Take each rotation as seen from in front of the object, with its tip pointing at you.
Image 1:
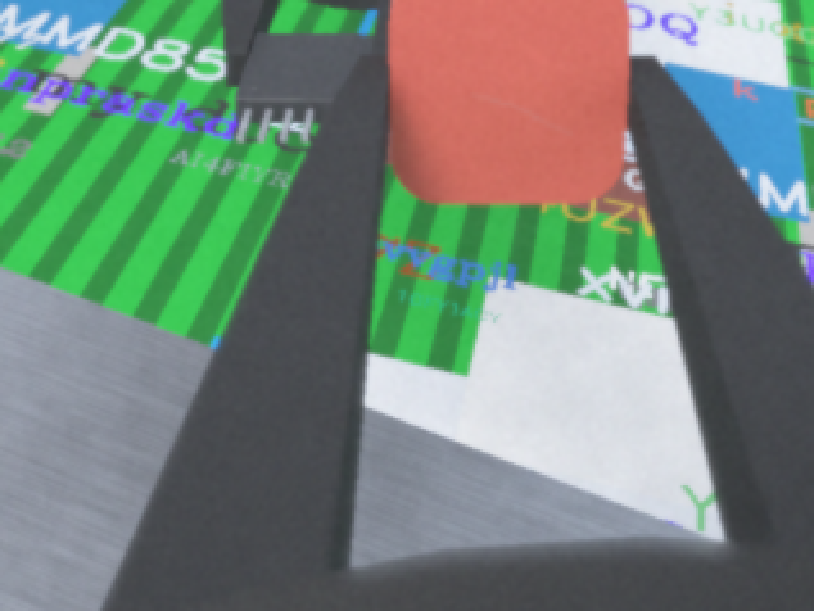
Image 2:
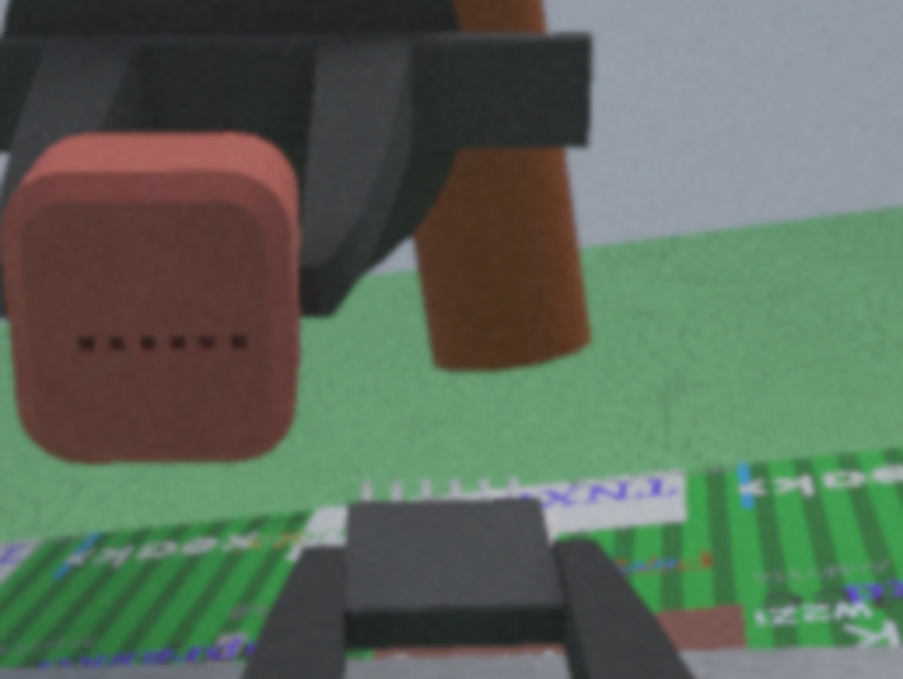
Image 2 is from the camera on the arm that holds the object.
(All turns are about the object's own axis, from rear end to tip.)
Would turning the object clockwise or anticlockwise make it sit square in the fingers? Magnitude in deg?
0 degrees
